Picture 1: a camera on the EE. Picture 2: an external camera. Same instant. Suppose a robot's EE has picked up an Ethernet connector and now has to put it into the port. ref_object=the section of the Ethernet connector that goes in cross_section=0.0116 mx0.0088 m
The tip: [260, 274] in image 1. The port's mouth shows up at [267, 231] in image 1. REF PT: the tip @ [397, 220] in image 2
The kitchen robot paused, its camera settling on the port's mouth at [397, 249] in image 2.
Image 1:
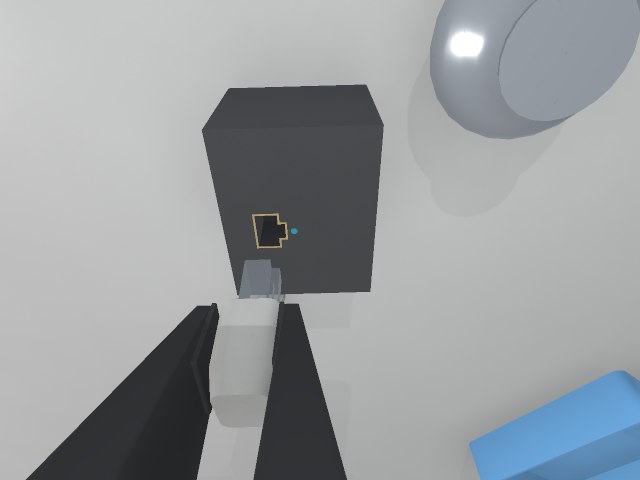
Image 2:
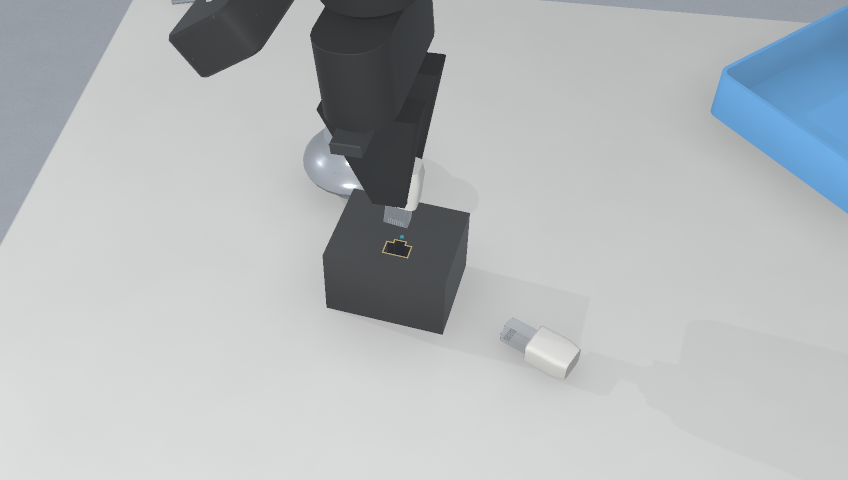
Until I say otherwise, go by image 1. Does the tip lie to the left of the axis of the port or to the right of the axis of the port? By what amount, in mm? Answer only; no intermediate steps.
0 mm

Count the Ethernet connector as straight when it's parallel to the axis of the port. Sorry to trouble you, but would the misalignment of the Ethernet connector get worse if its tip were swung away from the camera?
No

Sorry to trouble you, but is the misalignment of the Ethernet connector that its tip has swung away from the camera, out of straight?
No

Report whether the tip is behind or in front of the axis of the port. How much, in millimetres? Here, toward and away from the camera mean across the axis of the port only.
0 mm
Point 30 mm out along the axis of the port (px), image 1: [256, 300]
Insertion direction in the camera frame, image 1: [-0.02, -0.60, 0.80]
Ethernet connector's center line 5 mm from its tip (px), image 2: [398, 213]
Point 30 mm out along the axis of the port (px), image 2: [397, 205]
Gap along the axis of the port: 20 mm
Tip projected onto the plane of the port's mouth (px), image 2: [397, 249]
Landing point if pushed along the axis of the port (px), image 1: [267, 231]
